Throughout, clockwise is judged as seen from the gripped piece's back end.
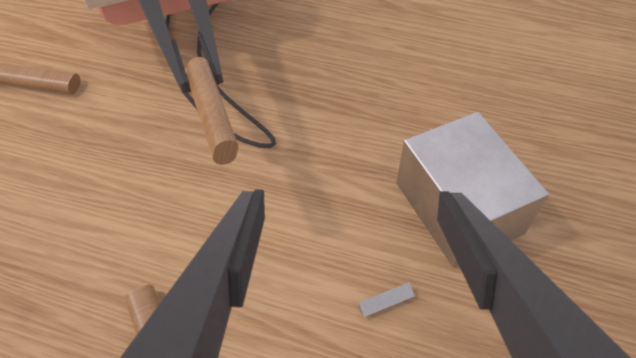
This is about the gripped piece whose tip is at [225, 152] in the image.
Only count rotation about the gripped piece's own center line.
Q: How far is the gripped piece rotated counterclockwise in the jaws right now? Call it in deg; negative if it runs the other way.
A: +20
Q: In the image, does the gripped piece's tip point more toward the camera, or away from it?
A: toward
